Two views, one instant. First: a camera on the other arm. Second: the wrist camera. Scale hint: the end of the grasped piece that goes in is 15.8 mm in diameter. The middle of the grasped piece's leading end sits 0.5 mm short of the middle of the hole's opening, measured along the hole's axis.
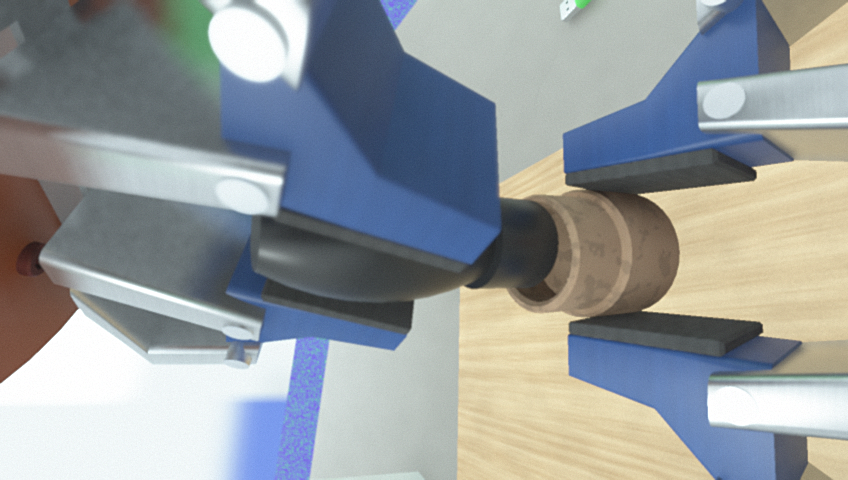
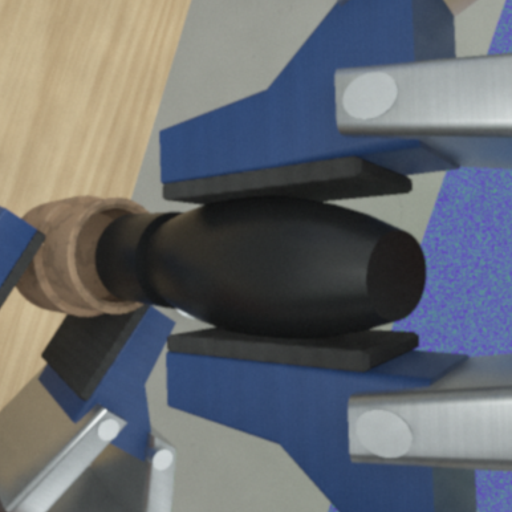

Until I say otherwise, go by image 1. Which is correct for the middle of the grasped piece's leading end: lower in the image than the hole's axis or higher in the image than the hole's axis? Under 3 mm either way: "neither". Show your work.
Tip at (526, 243), hole at (531, 253)
Gap along the axis ≈ 0.5 mm
Pushed straight in, it lands at (529, 243)
Its miss has a component of 9.7 px toward the top of the picture
Scale that way ≈ 5.54 px/mm
Offset = 9.7 / 5.54 = 1.8 mm
=> neither

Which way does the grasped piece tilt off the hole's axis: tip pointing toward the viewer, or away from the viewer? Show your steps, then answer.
If it were straight, the grasped piece would be seen about 49° from end-on
It's seen about 47° from end-on
Its rear end leans 49 - 47 = 2° toward the viewer, so its tip points away from the viewer
=> Away
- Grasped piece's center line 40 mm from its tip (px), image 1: (301, 235)
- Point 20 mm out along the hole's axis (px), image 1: (433, 254)
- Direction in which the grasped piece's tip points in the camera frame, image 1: [0.87, 0.03, 0.48]
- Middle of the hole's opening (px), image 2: (119, 255)
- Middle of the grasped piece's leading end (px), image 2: (129, 257)
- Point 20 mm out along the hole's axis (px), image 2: (199, 254)
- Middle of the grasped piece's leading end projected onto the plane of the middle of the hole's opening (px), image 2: (128, 257)
